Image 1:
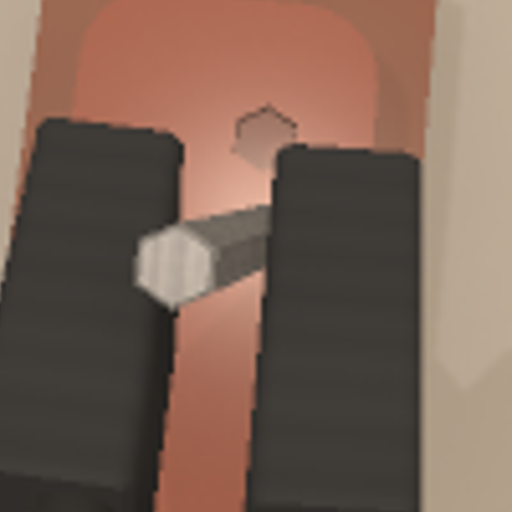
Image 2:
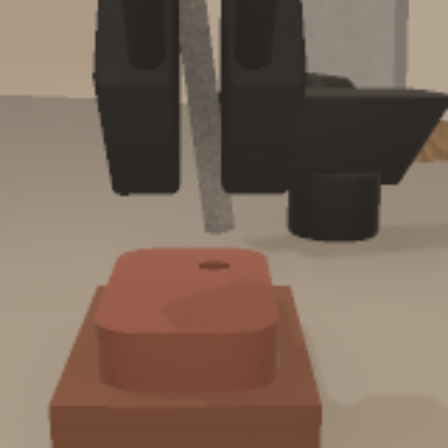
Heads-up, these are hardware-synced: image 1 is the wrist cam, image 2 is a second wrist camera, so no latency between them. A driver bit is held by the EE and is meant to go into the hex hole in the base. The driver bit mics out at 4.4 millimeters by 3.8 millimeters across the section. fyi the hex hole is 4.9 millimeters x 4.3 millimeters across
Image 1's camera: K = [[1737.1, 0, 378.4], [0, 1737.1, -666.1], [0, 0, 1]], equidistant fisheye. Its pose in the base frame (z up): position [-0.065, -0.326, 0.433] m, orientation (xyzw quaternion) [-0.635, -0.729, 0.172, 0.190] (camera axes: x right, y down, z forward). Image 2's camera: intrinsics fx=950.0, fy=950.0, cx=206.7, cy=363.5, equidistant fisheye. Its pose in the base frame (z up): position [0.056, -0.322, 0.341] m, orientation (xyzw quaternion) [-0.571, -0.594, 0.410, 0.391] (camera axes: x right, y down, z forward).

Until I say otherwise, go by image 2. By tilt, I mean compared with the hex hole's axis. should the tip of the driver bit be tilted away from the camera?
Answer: no

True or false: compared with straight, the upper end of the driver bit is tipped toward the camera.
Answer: True
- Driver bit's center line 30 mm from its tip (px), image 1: [189, 261]
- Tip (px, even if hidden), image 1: [267, 235]
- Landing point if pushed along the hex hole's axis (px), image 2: [220, 279]
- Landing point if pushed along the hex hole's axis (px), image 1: [267, 234]

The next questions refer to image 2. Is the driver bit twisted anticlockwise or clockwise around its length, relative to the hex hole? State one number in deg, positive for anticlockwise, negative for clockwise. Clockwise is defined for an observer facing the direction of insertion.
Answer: 1
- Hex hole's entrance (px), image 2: [213, 265]

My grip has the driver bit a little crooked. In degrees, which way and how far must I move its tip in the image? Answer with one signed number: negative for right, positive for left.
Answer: 7°

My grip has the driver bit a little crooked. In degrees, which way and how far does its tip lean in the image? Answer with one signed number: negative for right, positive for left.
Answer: -7°
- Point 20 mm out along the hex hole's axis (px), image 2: [213, 121]

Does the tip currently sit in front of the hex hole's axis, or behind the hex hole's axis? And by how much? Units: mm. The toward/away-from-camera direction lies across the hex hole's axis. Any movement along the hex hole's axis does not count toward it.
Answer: In front, 7 mm

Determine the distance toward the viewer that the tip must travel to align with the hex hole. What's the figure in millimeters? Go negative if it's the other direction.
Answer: -7
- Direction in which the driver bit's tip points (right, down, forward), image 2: [0.13, 0.90, 0.41]
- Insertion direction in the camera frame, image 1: [-0.06, 0.49, 0.87]
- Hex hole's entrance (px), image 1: [265, 138]
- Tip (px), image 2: [220, 229]
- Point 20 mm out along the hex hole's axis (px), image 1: [264, 122]
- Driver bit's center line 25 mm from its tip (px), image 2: [194, 37]

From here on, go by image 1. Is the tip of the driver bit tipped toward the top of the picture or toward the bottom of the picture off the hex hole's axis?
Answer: Up

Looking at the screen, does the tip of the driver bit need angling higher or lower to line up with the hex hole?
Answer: Lower
